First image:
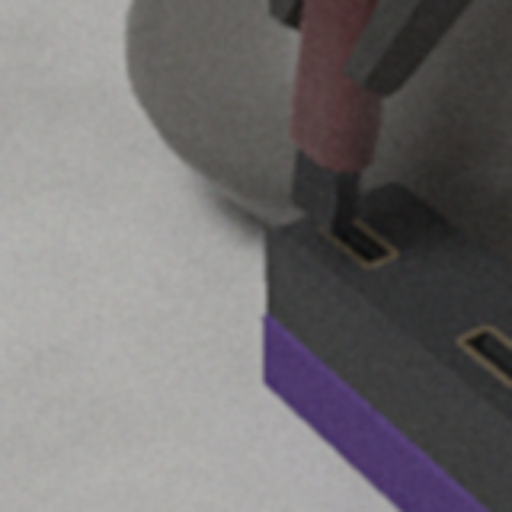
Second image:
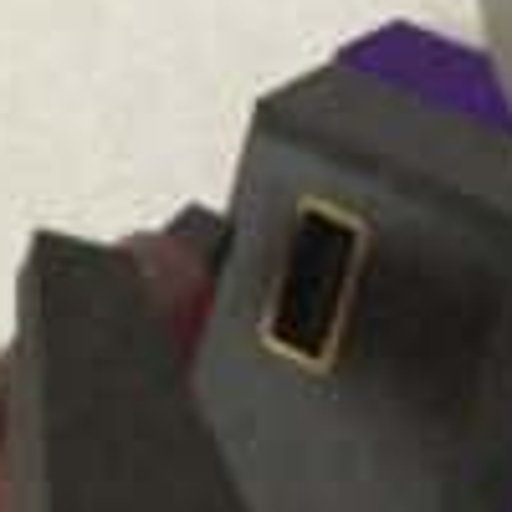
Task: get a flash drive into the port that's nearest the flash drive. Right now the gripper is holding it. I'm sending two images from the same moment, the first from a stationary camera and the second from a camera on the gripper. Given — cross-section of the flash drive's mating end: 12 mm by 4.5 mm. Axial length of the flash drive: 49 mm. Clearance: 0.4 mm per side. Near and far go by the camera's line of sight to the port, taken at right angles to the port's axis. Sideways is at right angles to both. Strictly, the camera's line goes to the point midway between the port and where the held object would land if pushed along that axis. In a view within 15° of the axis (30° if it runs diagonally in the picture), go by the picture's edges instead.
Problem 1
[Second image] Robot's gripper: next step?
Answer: Tilt the flash drive's tail end 7 deg up in the image and 6 deg away from the camera, pivoting on its tip. Turn it 3 deg counterclockwise, as seen from its tail end. Shift the flash drive 6 mm down in the image and 4 mm towards the camera. Then push it straight in.
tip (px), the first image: x=320, y=217
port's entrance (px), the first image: x=358, y=241
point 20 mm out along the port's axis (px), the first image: x=360, y=135
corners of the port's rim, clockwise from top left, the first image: x=322, y=227, x=348, y=217, x=394, y=254, x=368, y=265
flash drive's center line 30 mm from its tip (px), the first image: x=346, y=40
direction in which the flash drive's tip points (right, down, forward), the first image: [-0.15, 0.81, 0.57]
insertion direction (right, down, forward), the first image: [-0.03, 0.75, 0.66]
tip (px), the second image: x=195, y=272
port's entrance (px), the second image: x=313, y=284
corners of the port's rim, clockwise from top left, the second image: x=305, y=204, x=359, y=229, x=321, y=363, x=268, y=336
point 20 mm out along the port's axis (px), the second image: x=203, y=361
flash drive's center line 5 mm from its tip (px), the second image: x=175, y=293
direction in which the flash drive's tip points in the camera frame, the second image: [0.38, -0.13, 0.91]
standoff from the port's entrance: 8 mm
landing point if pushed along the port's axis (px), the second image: x=236, y=246
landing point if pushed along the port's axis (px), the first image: x=320, y=256
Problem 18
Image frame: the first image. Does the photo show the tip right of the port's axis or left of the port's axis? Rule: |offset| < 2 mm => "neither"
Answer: left
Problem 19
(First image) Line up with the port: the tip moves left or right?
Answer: right
